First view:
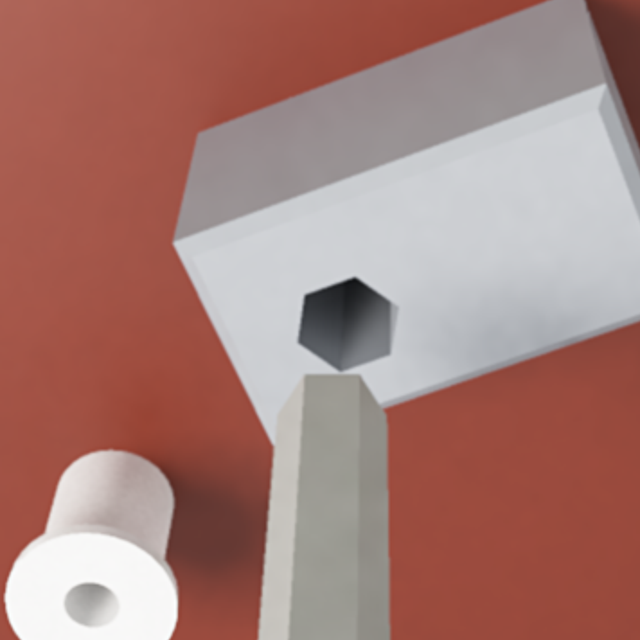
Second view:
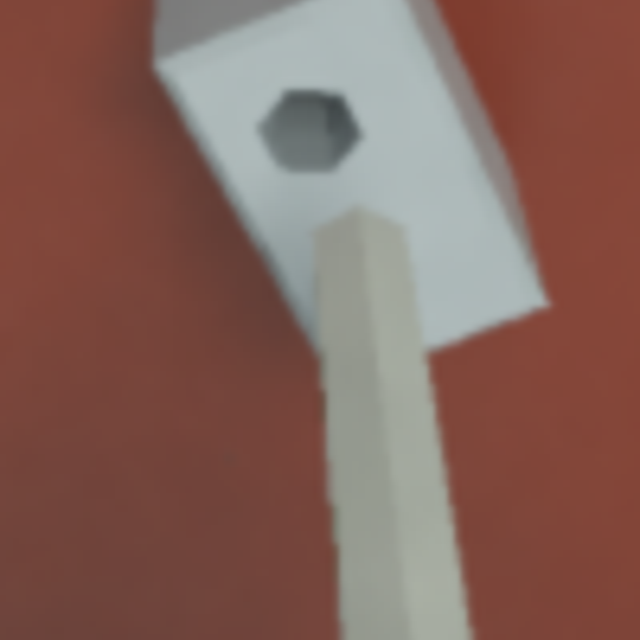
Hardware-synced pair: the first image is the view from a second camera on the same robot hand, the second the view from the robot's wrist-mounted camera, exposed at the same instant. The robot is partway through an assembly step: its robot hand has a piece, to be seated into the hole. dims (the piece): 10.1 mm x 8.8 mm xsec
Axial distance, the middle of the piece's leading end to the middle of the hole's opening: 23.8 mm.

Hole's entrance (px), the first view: [347, 325]
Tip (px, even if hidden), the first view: [332, 412]
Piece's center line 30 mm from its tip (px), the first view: [325, 606]
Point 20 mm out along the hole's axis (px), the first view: [343, 423]
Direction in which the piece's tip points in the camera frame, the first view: [0.01, -0.46, 0.89]
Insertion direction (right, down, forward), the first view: [0.02, -0.46, 0.89]
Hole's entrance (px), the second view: [310, 132]
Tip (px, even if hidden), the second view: [358, 247]
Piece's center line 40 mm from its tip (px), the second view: [393, 539]
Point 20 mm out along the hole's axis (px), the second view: [320, 236]
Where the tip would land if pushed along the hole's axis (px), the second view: [342, 122]
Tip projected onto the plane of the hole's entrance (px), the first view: [338, 295]
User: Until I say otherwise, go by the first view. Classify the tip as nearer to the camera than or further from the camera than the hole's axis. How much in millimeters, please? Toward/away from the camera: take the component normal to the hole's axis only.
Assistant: Nearer, 3 mm
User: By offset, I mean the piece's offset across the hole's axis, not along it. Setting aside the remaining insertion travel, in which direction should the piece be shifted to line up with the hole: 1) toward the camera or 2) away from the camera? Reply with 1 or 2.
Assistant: 2
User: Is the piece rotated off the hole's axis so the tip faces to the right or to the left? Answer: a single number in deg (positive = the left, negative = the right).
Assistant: 0
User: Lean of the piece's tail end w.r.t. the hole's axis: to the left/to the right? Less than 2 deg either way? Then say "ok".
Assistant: ok
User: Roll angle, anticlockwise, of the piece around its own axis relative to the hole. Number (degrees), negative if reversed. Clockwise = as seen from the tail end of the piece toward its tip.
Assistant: -23
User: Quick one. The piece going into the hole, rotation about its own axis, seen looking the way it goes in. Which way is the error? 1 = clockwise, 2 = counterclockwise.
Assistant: 1
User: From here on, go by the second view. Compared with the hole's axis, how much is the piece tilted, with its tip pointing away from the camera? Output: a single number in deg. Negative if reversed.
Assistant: 0
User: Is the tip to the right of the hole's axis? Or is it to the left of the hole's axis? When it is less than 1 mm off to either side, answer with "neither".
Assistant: Right
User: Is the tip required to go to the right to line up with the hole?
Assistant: No
